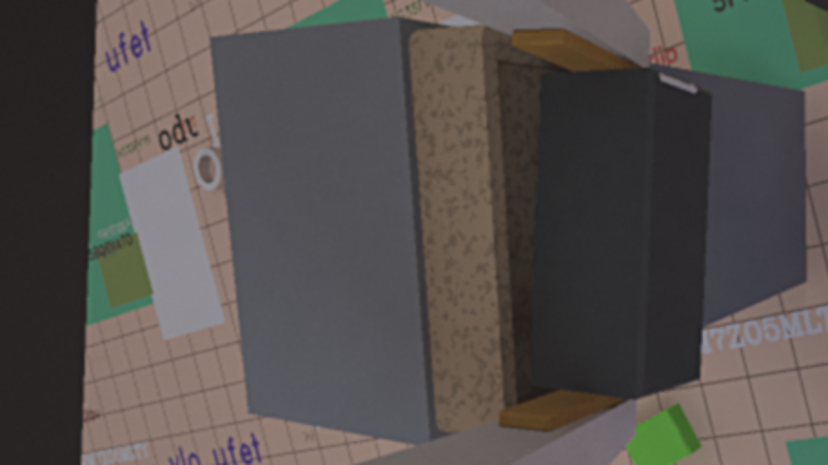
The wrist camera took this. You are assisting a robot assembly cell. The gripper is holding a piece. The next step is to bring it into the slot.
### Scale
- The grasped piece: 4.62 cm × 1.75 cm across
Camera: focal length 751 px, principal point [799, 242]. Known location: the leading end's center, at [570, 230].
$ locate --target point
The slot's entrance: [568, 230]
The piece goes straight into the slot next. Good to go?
Not yet. Roll the piece 7° counterclockwise, as seen from its rear end. Then guide it straight in.
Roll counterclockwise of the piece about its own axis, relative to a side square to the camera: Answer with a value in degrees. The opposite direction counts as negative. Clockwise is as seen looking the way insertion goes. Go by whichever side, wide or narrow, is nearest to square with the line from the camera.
0
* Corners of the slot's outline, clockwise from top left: [507, 58], [605, 73], [617, 368], [527, 408]
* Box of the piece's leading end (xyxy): [529, 79, 607, 378]
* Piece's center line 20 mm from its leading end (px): [679, 235]
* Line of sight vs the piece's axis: 51°
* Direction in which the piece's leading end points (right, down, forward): [-0.92, -0.04, 0.38]
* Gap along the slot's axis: 0.2 mm
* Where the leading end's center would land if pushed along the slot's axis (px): [569, 230]
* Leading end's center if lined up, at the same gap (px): [569, 230]
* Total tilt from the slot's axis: 0°
